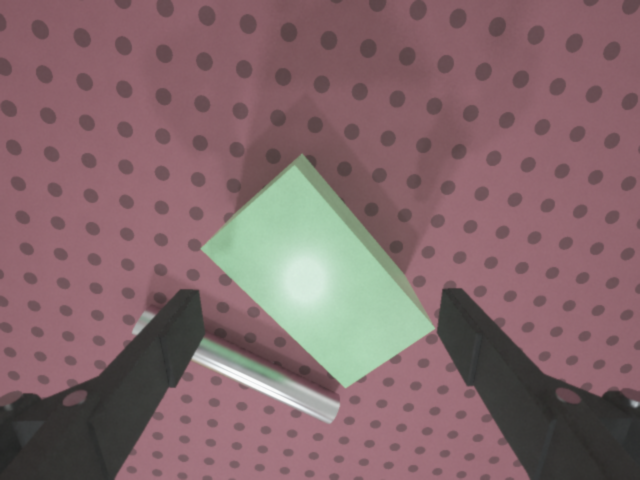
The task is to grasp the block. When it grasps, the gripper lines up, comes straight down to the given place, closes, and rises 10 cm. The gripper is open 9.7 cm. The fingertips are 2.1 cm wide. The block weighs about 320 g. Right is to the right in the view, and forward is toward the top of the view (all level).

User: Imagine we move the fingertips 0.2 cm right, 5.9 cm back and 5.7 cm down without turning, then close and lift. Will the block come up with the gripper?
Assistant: No

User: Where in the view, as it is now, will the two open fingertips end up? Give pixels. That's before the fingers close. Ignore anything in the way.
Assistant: (246, 344) and (399, 343)

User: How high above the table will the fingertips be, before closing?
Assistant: 2.3 cm

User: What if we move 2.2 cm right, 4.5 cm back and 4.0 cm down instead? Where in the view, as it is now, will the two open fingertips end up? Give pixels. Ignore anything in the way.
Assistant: (274, 343) and (443, 342)
